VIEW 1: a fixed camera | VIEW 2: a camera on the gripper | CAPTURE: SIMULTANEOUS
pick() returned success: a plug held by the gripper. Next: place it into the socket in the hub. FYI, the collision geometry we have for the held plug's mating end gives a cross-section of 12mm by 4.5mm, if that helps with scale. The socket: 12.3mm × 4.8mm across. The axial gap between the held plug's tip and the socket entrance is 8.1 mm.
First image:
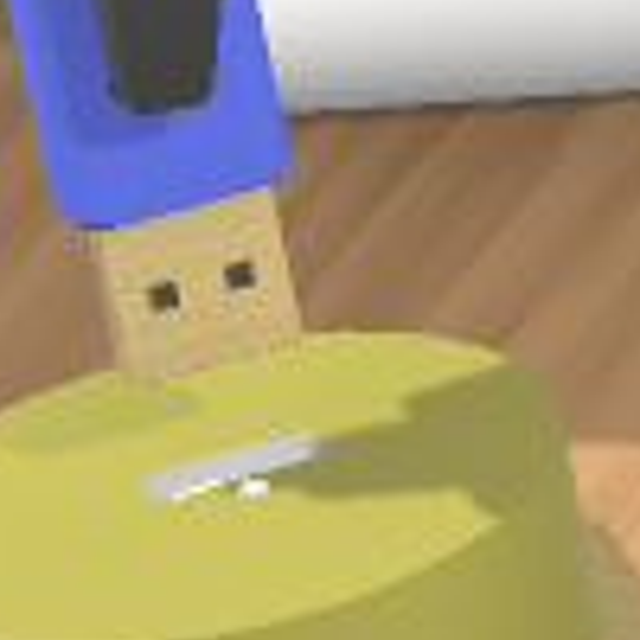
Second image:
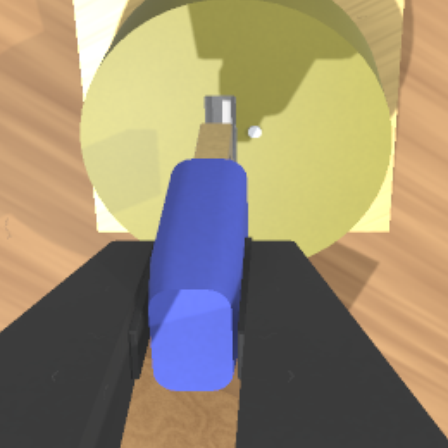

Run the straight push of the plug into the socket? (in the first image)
Yes. It's lined up and straight, so push it straight in.
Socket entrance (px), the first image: [236, 463]
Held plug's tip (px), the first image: [211, 353]
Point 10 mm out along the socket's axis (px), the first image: [205, 326]
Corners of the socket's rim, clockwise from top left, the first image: [141, 476], [314, 426], [332, 451], [157, 501]
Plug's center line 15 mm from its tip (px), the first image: [164, 143]
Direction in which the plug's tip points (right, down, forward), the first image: [0.17, 0.82, 0.54]
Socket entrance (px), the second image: [221, 131]
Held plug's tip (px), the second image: [217, 159]
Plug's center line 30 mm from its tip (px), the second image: [196, 306]
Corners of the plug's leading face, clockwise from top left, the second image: [200, 122], [232, 122], [234, 194], [203, 194]
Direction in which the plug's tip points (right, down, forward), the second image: [0.00, -0.37, 0.93]
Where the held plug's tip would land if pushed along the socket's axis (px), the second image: [221, 131]
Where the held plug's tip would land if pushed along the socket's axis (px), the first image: [236, 464]
